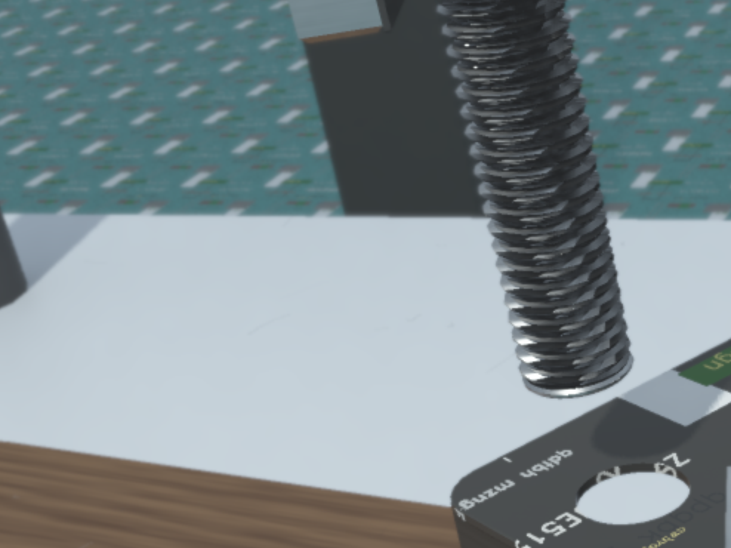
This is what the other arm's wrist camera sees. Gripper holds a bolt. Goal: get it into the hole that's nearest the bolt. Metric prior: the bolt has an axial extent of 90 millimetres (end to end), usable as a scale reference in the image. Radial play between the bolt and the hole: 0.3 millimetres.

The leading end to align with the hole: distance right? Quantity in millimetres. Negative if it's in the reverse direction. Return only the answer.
+6
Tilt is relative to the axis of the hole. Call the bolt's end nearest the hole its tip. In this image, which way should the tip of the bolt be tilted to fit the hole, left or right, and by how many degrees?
Left, 1.8 degrees
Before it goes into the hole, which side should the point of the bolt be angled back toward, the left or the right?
It should be angled back toward the left.
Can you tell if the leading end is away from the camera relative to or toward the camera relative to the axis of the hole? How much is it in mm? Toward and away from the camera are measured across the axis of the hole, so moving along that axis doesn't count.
Away, 4 mm
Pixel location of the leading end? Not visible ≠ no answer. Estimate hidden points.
x=578, y=373
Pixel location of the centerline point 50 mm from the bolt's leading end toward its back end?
x=520, y=87
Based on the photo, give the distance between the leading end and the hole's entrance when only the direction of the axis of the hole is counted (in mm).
23 mm
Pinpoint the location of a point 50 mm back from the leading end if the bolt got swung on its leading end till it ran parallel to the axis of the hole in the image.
x=530, y=85
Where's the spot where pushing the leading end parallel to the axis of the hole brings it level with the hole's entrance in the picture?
x=597, y=487
